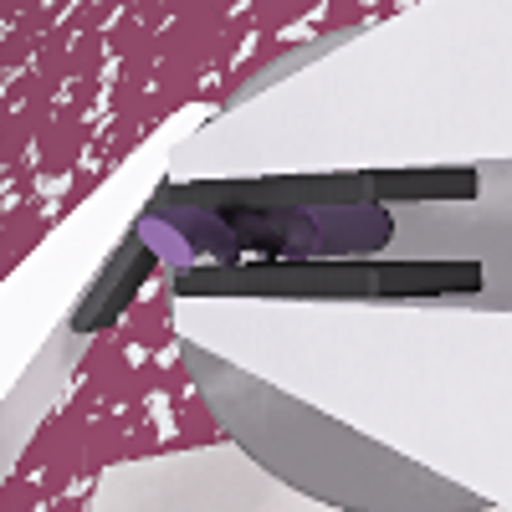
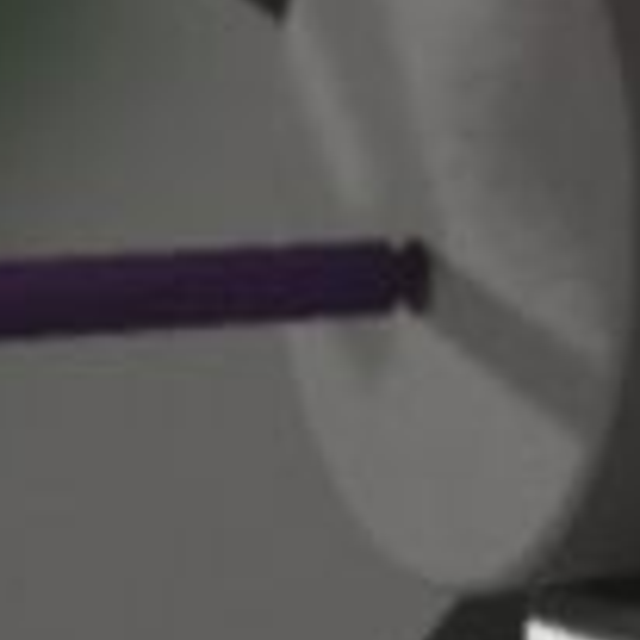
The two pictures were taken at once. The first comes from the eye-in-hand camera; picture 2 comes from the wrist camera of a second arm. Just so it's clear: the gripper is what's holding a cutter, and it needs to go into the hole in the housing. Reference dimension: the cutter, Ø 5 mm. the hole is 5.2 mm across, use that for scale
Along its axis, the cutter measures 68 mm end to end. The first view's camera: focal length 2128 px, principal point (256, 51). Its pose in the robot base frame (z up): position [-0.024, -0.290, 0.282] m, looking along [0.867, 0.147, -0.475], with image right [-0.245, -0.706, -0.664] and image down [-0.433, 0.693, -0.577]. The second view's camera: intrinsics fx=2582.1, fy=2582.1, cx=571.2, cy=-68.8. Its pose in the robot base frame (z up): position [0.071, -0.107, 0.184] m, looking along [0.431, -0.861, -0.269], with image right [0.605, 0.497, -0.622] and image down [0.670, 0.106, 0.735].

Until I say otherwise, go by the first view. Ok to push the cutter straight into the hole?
Yes. It's lined up and straight, so slide it straight in.
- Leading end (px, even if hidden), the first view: (366, 227)
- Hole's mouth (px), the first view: (368, 227)
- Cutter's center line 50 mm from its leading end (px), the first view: (234, 237)
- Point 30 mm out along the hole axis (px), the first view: (296, 233)
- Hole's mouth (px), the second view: (415, 276)
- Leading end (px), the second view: (392, 277)
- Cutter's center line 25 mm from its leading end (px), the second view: (16, 300)
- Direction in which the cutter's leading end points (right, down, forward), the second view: [0.87, 0.01, 0.50]
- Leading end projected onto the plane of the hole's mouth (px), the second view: (414, 275)
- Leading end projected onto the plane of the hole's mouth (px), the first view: (369, 226)
